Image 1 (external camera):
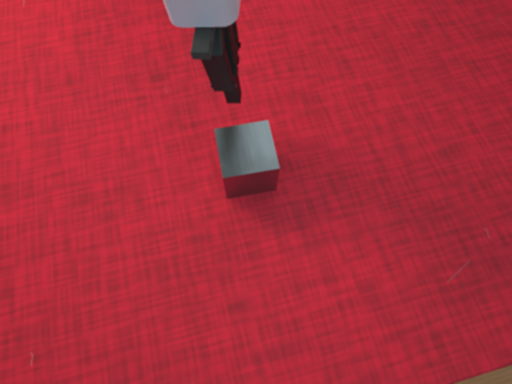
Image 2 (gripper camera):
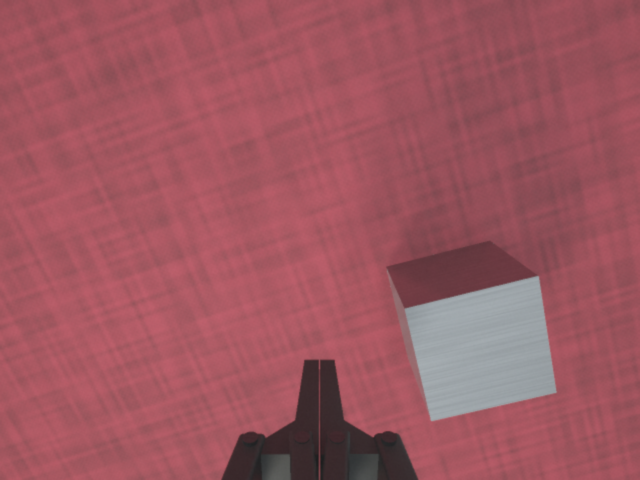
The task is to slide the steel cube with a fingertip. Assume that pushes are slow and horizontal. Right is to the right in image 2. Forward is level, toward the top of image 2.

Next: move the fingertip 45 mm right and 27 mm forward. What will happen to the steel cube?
It slides, and turns clockwise by about 25° (seen from above).

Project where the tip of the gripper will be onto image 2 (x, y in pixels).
(440, 308)

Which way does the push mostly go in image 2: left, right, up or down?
right

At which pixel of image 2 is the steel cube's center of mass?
(462, 323)

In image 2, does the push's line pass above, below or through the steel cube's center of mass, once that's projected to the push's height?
Above it

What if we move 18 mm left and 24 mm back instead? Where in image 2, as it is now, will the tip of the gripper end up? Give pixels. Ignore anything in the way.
(274, 427)
